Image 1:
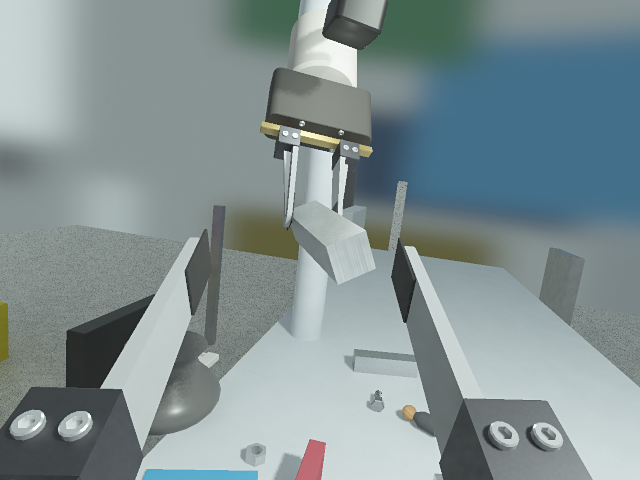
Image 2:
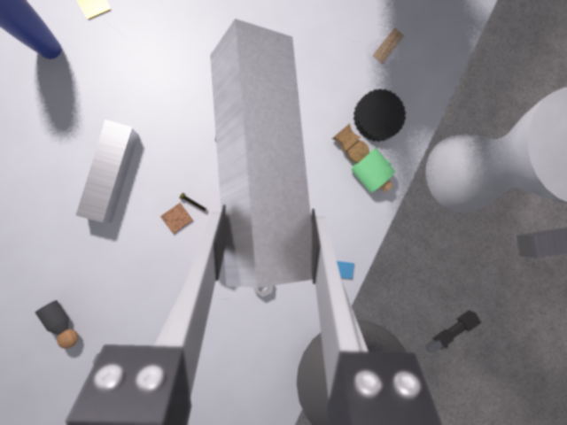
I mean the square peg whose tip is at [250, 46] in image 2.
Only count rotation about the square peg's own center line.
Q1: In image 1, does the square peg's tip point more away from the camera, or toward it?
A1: Toward
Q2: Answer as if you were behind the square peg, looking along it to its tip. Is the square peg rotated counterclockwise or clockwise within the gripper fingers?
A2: Clockwise
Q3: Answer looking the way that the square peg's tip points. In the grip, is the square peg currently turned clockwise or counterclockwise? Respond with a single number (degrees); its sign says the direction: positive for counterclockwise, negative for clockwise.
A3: -30
